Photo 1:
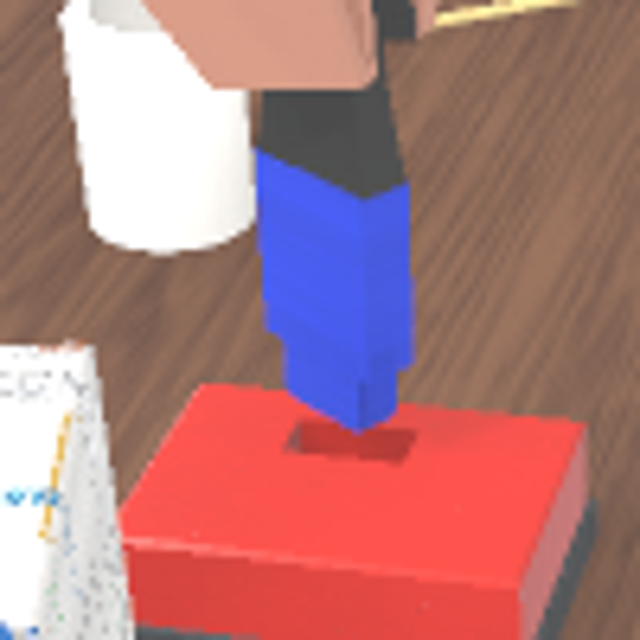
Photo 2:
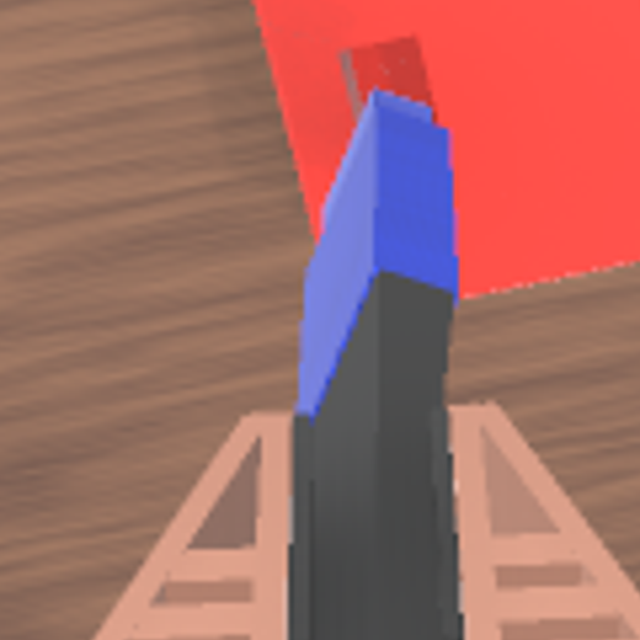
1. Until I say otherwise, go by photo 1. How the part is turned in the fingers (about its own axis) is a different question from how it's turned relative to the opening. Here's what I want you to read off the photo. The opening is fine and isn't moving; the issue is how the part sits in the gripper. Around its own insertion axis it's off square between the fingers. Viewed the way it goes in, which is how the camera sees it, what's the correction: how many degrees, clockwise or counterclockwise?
22 degrees counterclockwise
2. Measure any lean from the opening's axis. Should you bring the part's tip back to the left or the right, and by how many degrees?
The right, 2°
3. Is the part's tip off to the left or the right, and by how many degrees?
The left, 2°
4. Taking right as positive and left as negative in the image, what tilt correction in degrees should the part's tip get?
2°
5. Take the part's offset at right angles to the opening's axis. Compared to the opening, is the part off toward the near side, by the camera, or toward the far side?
Toward the far side, 2.2 mm.
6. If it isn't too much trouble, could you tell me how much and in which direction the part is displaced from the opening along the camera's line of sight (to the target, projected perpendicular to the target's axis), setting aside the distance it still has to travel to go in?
2.2 mm away from the camera
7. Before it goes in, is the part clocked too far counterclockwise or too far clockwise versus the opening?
clockwise
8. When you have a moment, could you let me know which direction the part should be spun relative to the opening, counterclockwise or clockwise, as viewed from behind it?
Counterclockwise
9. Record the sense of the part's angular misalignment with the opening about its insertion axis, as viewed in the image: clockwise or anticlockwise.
clockwise
